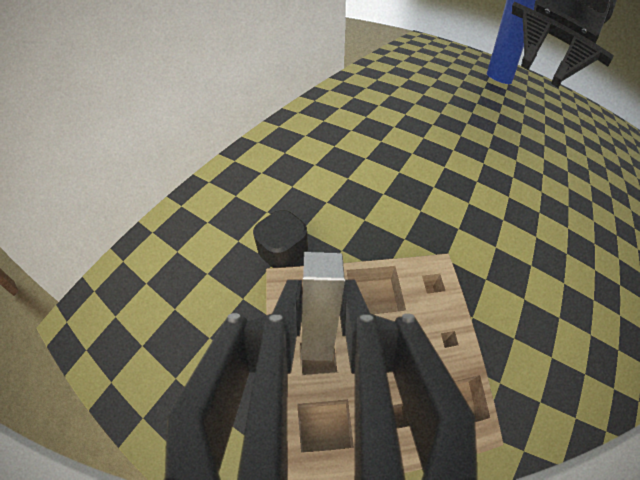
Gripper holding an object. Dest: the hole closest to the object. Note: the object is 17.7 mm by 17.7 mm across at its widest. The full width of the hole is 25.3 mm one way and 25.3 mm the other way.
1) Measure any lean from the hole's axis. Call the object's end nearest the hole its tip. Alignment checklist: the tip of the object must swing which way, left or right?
right

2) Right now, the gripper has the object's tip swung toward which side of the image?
Left

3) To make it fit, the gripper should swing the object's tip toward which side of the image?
Right

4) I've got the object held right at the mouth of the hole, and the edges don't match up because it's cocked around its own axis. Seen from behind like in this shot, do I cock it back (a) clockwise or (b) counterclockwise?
b

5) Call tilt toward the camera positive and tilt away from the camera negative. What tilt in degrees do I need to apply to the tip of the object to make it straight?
-15.2°

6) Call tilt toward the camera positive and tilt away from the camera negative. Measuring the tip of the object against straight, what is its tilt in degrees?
+15.2°

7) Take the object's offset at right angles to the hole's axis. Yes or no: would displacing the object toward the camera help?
No

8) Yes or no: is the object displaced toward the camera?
Yes

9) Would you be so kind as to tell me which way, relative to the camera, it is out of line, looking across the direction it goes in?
Toward the camera
